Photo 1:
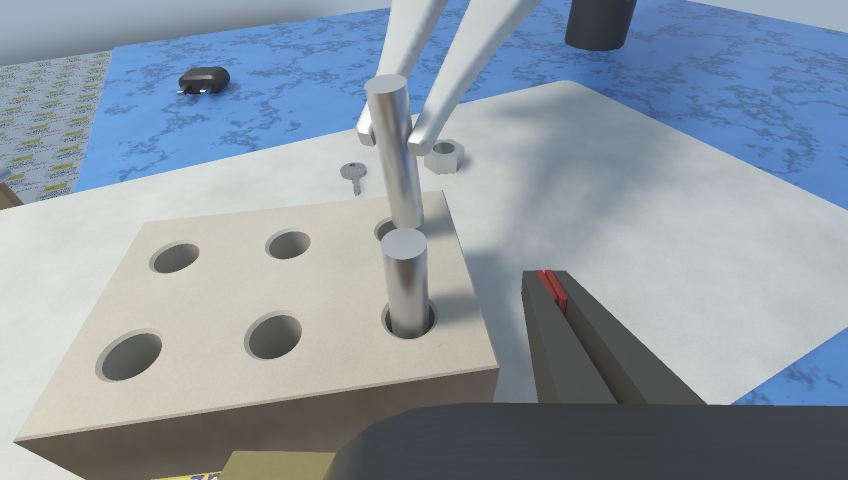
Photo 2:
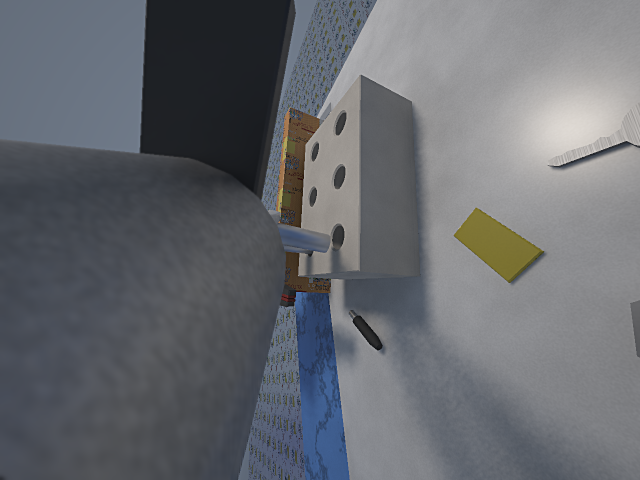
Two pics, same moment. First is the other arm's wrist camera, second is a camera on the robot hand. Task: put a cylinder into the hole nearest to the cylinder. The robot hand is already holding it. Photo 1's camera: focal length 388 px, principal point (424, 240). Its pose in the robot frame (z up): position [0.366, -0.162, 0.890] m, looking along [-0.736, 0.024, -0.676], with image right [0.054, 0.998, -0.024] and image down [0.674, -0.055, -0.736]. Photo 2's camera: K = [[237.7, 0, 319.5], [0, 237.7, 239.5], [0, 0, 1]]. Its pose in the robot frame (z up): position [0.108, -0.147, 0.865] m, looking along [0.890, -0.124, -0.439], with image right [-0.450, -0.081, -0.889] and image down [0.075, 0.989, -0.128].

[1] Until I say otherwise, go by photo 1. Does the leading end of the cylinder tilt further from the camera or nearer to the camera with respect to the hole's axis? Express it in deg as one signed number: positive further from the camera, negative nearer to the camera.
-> 3.0
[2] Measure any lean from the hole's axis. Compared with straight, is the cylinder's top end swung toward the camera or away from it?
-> The top end is swung toward the camera.
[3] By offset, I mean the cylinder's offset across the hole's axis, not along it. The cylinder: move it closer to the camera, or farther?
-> Farther
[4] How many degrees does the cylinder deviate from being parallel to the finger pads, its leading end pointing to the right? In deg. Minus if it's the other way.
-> 3.6
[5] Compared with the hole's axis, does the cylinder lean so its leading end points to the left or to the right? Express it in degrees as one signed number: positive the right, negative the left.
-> 4.4
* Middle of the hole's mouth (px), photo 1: (397, 230)
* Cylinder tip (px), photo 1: (408, 219)
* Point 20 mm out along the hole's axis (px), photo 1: (393, 190)
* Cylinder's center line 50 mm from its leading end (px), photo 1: (388, 99)
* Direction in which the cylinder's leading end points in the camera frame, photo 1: [0.10, 0.69, 0.72]
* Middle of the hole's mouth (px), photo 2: (336, 237)
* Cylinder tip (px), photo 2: (326, 243)
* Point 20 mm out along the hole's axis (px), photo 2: (309, 233)
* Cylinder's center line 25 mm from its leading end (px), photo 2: (290, 235)
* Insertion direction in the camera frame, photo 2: [0.89, 0.13, 0.44]
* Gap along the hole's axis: 7 mm
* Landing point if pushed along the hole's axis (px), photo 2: (334, 244)
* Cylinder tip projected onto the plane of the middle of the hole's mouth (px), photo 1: (409, 232)
